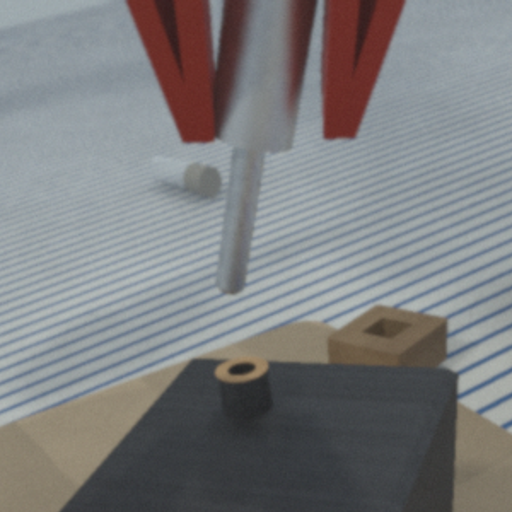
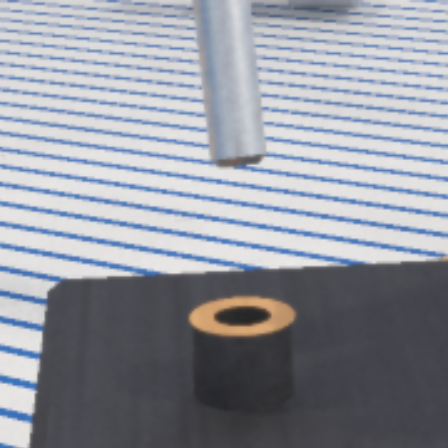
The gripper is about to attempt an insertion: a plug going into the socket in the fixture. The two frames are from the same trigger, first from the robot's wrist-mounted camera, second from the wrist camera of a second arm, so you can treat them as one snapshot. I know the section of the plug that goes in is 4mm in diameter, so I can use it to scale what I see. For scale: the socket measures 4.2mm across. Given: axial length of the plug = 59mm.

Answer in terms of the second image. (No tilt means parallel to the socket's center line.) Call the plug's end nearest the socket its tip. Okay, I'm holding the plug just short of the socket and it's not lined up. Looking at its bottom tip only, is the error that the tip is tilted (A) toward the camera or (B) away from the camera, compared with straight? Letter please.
A
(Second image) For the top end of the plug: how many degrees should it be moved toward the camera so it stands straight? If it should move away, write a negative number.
+17°
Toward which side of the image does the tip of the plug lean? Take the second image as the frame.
Right
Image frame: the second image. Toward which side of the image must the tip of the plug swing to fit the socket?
Left
